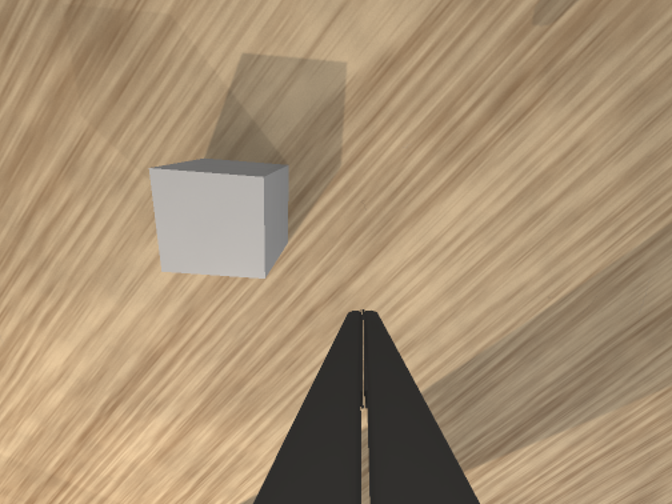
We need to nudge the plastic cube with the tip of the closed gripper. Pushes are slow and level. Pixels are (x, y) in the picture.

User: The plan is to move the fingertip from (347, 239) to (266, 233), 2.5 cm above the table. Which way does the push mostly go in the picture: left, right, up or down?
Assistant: left

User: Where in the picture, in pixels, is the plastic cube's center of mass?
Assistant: (231, 212)

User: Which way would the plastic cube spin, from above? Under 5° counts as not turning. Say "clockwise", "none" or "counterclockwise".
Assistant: clockwise
